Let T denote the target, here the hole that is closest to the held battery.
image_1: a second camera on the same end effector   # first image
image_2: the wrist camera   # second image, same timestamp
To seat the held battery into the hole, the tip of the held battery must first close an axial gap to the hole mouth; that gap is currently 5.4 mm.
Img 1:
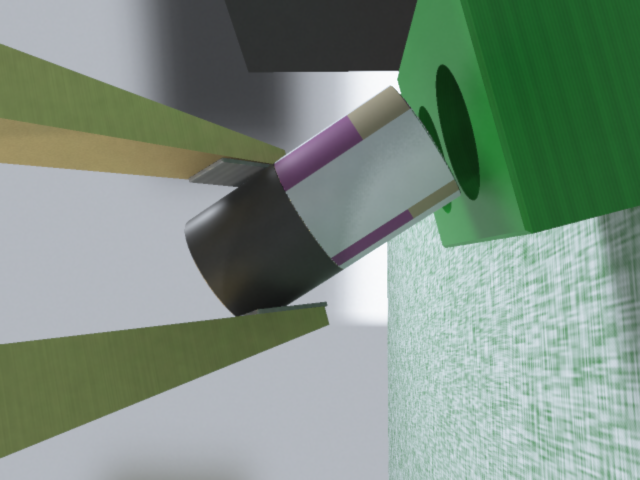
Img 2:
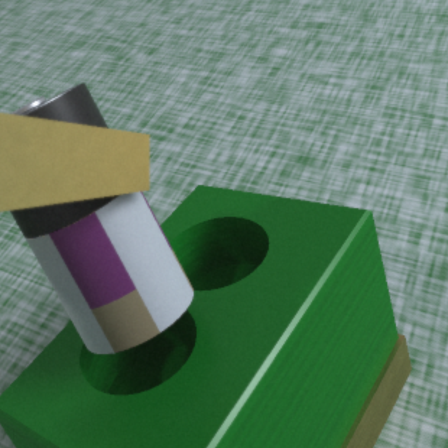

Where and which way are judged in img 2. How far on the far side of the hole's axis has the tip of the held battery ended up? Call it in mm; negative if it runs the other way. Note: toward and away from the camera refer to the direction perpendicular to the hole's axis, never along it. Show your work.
Img 2: tip at (139, 317), hole at (137, 343)
Img 1: tip at (426, 139), hole at (456, 133)
Let g be the gap along the axis, d the offset away from img 2's camera, and s the offset to the right in img 2
s ≈ 3.0 mm
In img 2 it looks 4.6 mm out along the axis: 0.74 g + 0.67 d - 0.01 s = 4.6
In img 1 it looks -0.4 mm across the axis (down is positive): 0.92 d - 0.4 s = -0.4
Solving: g = 5.5 mm, d = 0.9 mm
Answer: 0.9

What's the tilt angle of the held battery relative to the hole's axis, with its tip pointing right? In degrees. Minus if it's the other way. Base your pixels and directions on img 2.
3

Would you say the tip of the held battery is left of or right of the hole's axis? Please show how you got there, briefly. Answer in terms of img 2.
Tip at (139, 317), hole at (137, 343)
Gap along the axis ≈ 5.4 mm
Pushed straight in, it lands at (148, 334)
Its miss has a component of 13.6 px right
Scale that way ≈ 4.6 px/mm
Offset = 13.6 / 4.6 = 3.0 mm
Answer: right

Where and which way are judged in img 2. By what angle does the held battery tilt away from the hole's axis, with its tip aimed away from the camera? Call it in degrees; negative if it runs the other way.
-19

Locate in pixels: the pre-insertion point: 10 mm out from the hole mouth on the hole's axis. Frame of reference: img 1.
(406, 147)

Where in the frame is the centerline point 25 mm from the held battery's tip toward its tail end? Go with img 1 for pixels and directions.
(321, 208)

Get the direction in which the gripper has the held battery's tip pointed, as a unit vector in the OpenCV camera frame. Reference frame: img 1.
[0.83, -0.54, -0.14]

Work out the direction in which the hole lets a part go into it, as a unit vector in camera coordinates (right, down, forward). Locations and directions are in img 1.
[0.97, -0.26, -0.03]

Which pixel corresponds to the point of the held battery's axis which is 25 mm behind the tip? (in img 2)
(85, 217)

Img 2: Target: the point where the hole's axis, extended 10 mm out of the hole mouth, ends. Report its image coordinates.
(121, 310)

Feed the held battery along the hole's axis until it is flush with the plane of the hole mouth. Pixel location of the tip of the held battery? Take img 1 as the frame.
(452, 132)

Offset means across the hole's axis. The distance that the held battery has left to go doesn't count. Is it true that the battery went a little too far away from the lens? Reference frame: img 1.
Yes

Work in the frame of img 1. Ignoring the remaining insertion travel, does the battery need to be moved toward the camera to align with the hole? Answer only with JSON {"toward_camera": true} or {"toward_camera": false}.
{"toward_camera": true}
